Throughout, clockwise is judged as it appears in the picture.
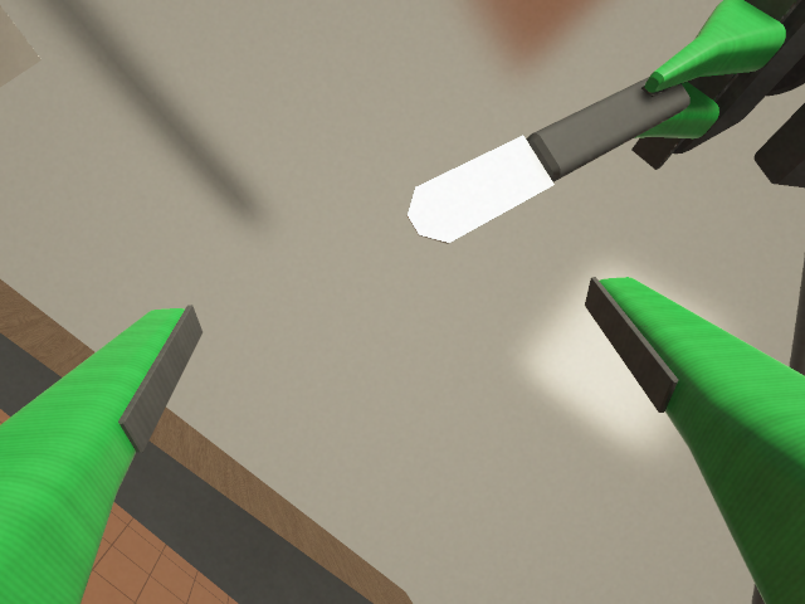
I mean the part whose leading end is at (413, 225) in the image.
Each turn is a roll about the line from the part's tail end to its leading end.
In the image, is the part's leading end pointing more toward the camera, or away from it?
Toward
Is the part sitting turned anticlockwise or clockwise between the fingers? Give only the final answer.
Clockwise
